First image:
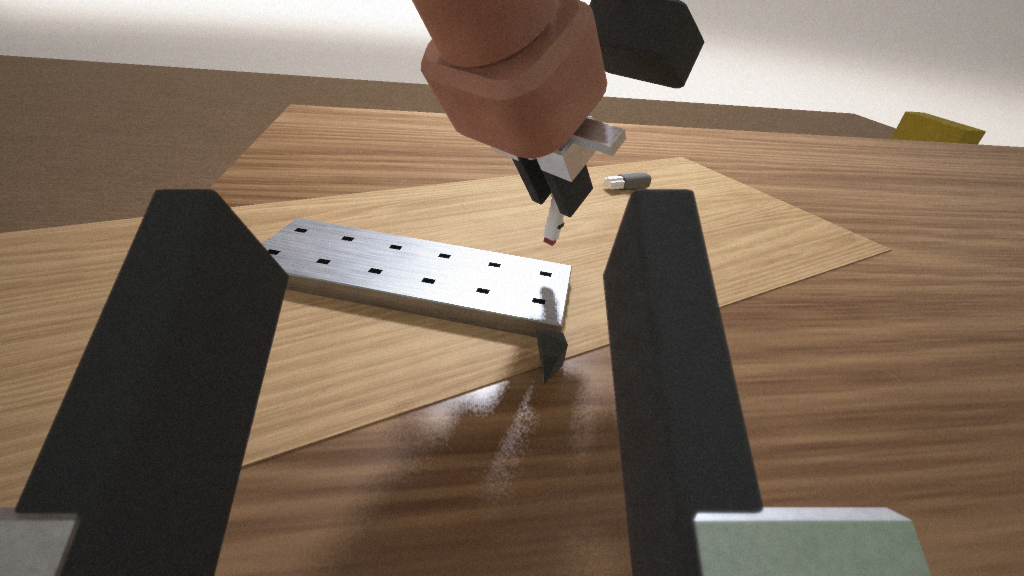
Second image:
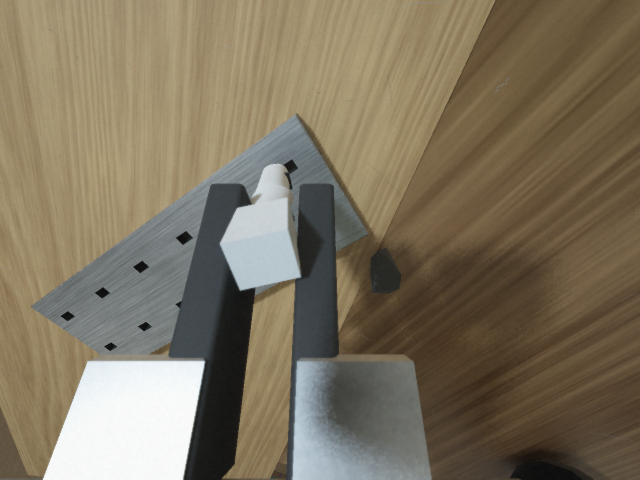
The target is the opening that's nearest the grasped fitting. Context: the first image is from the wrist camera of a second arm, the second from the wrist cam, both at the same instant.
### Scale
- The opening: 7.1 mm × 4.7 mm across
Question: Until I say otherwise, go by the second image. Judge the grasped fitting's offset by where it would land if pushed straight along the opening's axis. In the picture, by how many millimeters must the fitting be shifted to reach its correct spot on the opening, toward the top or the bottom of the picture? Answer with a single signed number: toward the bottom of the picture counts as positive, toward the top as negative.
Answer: +1.9 mm

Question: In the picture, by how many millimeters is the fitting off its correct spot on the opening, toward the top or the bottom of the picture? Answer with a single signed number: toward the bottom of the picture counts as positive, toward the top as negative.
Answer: -1.9 mm

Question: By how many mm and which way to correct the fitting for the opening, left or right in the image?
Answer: 2.1 mm right

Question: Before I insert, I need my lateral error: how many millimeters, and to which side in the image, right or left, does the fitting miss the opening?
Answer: 2.1 mm, left

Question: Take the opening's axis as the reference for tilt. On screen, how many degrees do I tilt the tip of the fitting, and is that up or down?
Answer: 2°, down

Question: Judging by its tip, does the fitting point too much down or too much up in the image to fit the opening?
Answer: up

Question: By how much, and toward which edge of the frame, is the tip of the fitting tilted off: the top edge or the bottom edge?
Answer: 2° toward the top edge

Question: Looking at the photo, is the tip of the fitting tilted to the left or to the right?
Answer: To the left.

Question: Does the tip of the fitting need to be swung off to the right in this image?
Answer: Yes.

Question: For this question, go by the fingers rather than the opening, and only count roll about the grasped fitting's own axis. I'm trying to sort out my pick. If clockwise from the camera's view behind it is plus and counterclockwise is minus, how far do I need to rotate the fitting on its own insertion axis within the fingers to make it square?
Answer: 10°

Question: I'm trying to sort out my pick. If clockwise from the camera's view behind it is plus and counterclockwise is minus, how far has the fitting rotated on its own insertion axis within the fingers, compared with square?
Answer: -10°

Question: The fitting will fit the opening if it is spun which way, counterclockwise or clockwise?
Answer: counterclockwise
